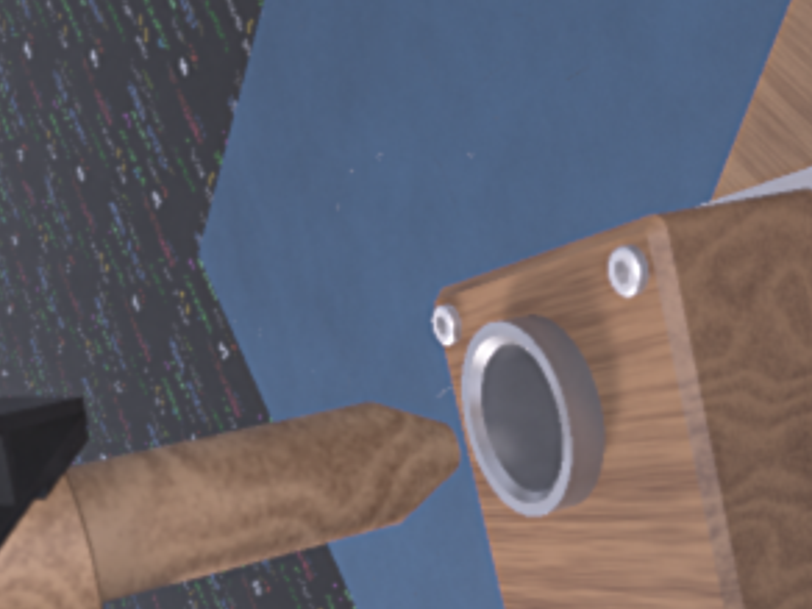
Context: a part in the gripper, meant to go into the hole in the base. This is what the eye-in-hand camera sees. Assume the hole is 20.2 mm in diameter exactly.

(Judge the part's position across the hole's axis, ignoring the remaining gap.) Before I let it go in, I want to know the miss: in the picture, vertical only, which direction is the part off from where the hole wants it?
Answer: Down
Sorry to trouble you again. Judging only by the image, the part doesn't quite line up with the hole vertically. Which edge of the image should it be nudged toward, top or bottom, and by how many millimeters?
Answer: Top, 1.2 mm
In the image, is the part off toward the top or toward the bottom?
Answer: Bottom
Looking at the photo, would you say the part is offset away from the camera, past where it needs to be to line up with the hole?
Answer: Yes
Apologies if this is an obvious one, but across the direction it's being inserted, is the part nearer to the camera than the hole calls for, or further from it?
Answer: further
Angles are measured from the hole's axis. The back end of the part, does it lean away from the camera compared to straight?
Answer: Yes
